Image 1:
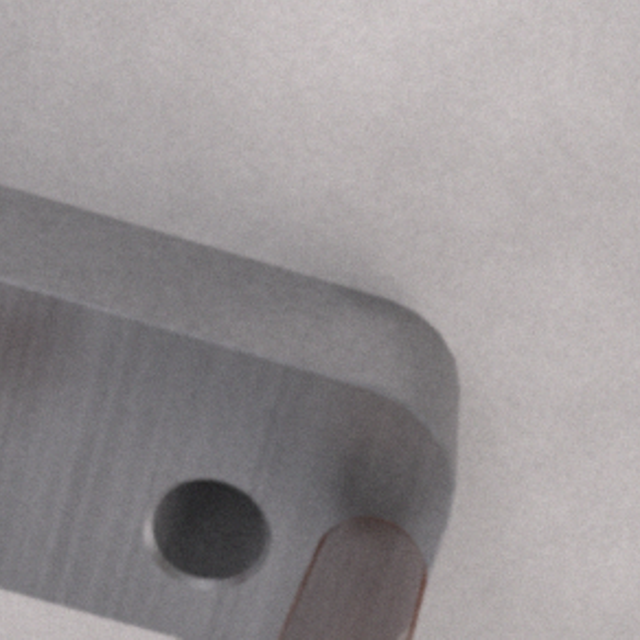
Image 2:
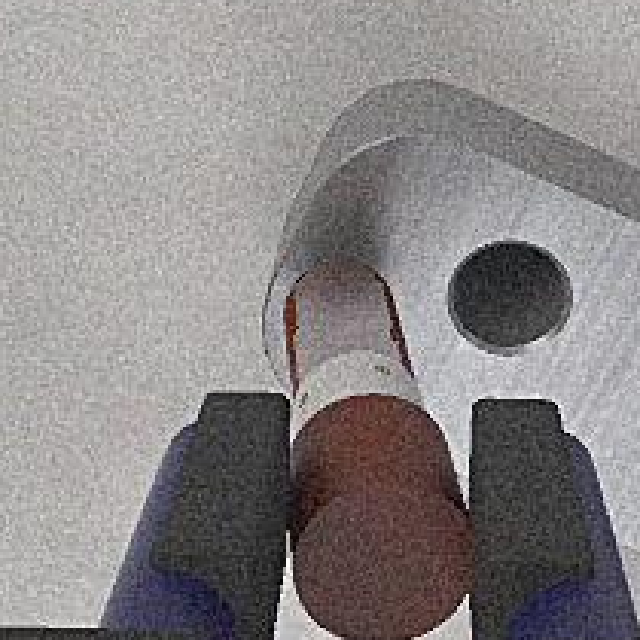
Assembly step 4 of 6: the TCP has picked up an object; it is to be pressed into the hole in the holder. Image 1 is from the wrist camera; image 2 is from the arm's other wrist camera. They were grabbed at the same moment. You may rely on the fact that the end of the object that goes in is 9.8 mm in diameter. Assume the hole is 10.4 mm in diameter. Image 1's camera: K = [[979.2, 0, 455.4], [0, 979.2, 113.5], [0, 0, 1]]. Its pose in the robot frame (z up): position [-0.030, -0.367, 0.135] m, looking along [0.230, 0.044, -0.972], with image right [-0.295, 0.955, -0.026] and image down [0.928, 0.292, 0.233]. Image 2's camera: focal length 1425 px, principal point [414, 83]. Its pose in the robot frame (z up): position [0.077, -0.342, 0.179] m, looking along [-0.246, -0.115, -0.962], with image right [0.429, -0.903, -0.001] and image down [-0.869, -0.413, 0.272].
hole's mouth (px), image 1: [207, 534]
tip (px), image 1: [372, 561]
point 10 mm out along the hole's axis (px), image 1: [173, 616]
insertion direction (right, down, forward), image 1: [0.03, -0.23, 0.97]
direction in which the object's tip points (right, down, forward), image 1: [0.15, -0.24, 0.96]
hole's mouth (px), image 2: [509, 298]
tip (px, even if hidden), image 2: [338, 307]
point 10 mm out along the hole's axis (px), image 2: [517, 347]
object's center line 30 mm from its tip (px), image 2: [372, 494]
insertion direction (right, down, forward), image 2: [0.00, -0.27, 0.96]
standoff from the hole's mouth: 4.5 mm
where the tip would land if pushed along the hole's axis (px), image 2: [341, 286]
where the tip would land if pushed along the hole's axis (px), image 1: [378, 527]
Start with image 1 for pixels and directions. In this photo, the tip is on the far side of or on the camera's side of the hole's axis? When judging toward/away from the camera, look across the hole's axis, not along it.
camera's side
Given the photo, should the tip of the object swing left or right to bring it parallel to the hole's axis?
left
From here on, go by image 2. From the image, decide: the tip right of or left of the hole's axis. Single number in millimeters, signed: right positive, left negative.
-15.3
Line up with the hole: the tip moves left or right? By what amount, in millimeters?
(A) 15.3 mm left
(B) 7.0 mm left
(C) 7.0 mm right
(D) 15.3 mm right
D
